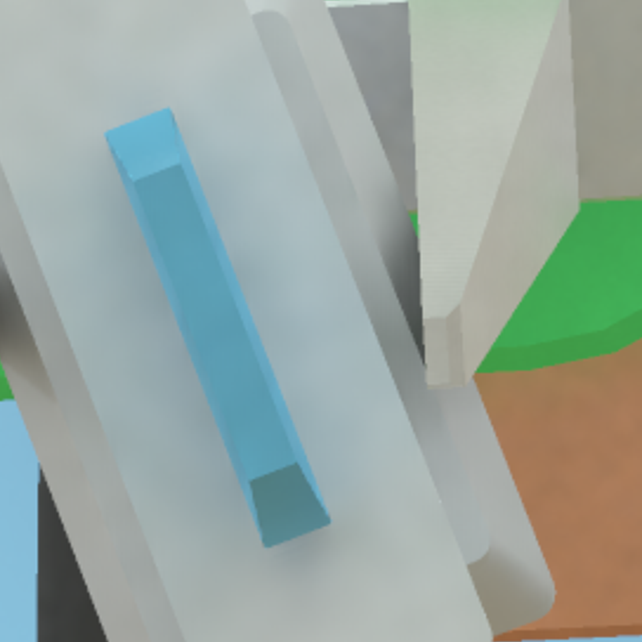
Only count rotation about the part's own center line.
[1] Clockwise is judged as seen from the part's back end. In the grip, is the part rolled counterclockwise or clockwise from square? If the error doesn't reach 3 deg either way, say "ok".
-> clockwise
